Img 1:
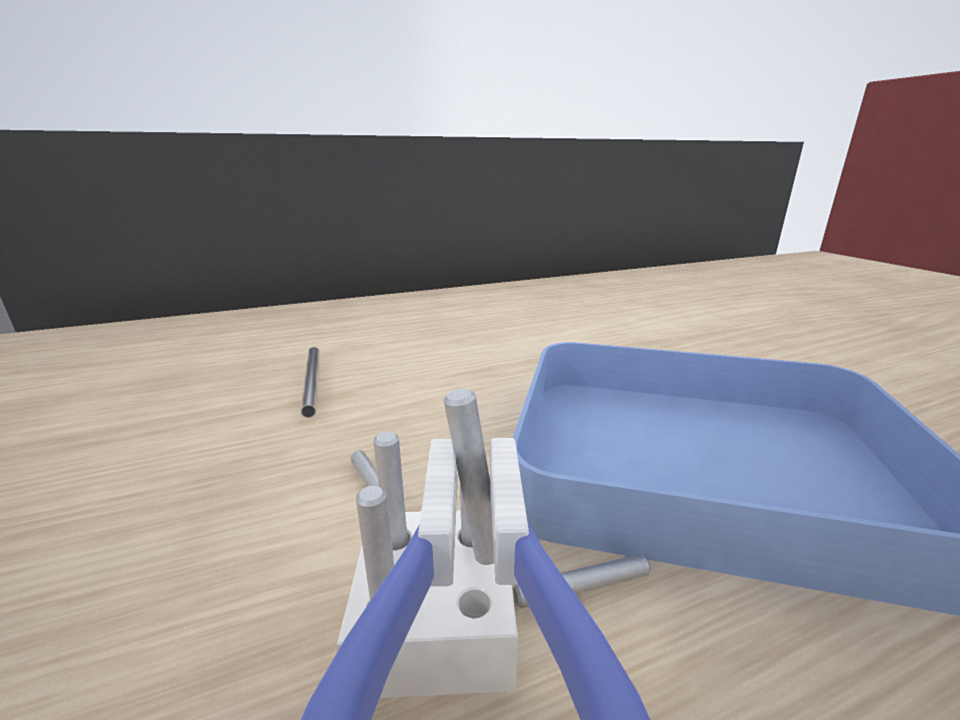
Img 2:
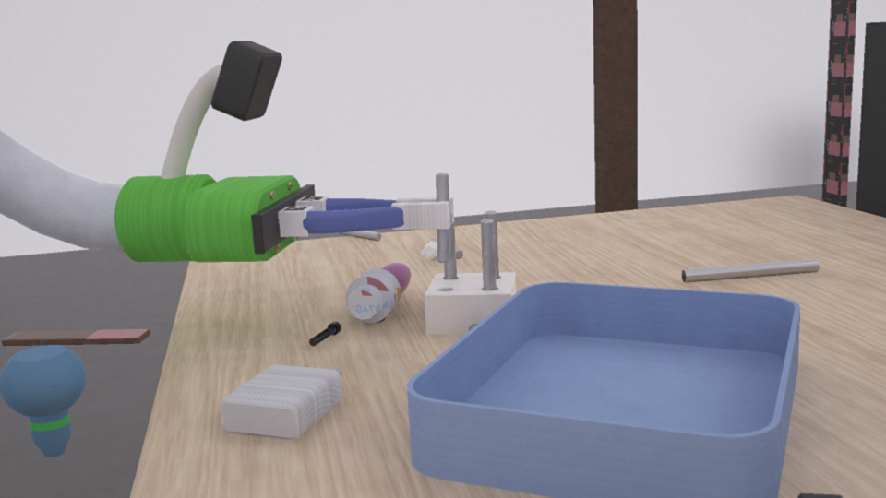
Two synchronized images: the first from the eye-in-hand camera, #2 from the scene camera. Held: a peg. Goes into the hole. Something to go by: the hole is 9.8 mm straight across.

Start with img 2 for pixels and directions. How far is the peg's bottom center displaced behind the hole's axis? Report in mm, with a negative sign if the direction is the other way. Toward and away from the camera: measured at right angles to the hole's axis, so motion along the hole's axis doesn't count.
-4.3

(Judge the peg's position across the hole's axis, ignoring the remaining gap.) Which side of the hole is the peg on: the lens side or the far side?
the lens side

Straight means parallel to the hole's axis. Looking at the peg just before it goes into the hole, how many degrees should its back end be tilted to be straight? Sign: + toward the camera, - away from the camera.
+8°

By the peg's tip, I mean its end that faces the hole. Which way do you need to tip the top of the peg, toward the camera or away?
toward
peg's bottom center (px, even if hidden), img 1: (488, 556)
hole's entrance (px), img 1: (474, 602)
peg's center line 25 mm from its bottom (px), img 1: (475, 486)
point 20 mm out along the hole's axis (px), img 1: (473, 552)
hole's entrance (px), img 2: (445, 289)
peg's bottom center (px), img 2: (443, 262)
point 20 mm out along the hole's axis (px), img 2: (444, 257)
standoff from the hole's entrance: 17.9 mm
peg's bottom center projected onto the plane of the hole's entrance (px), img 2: (445, 291)
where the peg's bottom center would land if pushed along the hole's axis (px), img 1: (488, 600)
